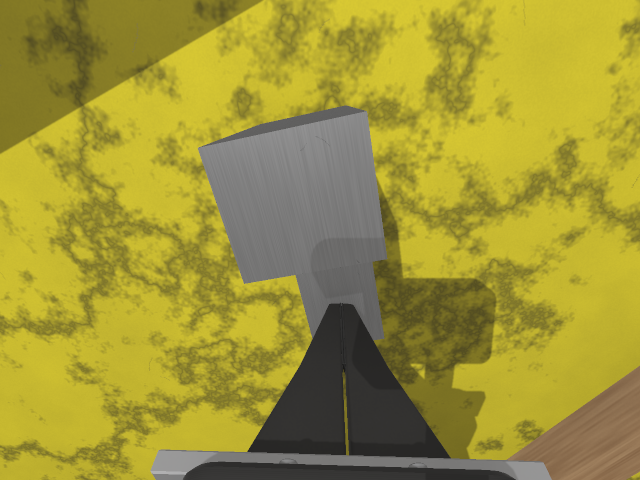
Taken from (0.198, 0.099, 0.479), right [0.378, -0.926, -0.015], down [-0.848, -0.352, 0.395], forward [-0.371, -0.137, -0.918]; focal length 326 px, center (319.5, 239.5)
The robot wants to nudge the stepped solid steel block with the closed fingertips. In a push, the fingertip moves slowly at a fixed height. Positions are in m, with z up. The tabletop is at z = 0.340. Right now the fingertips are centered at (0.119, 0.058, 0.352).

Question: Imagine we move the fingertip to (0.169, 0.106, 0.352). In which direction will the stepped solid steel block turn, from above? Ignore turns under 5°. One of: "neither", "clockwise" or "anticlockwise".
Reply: clockwise

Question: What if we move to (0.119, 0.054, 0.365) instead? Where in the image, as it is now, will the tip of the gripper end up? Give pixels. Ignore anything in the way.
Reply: (351, 328)
